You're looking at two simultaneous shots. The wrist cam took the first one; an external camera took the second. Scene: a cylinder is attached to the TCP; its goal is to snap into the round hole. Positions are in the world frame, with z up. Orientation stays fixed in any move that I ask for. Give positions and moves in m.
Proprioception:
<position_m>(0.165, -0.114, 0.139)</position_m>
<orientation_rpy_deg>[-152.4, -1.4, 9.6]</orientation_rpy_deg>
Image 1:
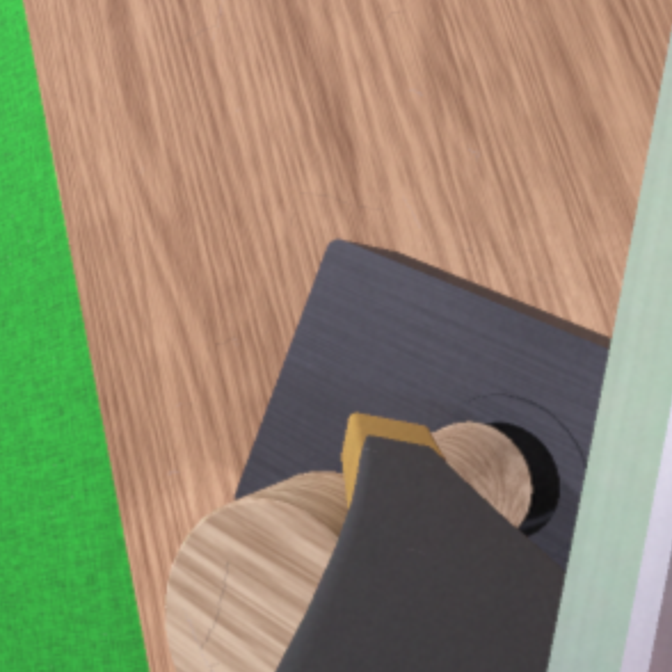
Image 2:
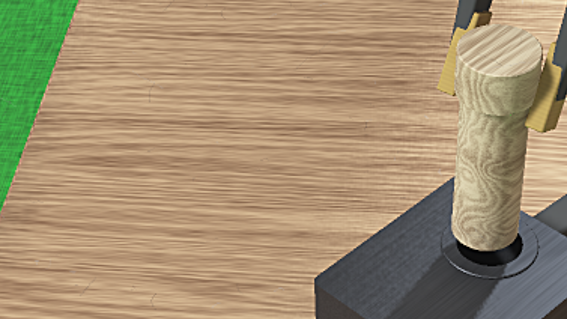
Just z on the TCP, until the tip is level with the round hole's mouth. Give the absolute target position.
(0.165, -0.114, 0.127)

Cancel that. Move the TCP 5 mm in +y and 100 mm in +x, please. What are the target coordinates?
(0.265, -0.109, 0.139)
